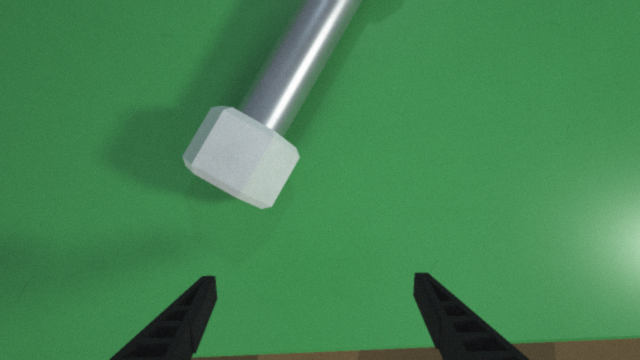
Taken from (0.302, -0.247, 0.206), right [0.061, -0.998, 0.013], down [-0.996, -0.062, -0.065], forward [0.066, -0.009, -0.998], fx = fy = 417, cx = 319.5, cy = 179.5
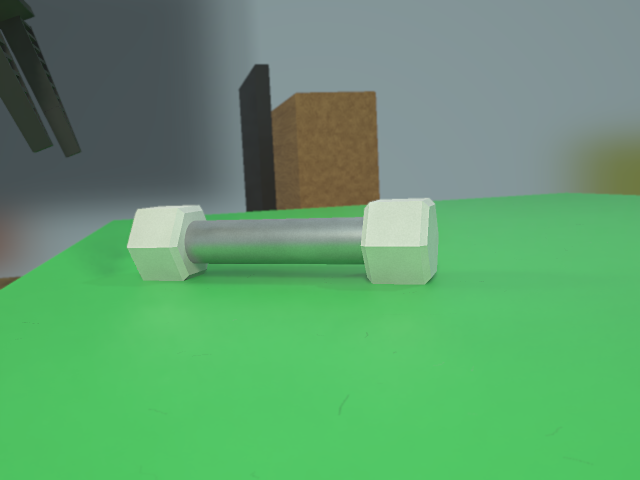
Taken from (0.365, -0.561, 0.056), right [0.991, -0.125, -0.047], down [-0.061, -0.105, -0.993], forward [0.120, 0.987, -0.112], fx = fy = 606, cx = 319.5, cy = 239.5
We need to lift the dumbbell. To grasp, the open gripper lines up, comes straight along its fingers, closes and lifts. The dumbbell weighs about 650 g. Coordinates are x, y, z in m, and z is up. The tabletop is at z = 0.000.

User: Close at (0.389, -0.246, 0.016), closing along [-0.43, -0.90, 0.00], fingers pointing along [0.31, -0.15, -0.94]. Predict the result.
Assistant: It's held firmly, and lifts cleanly.
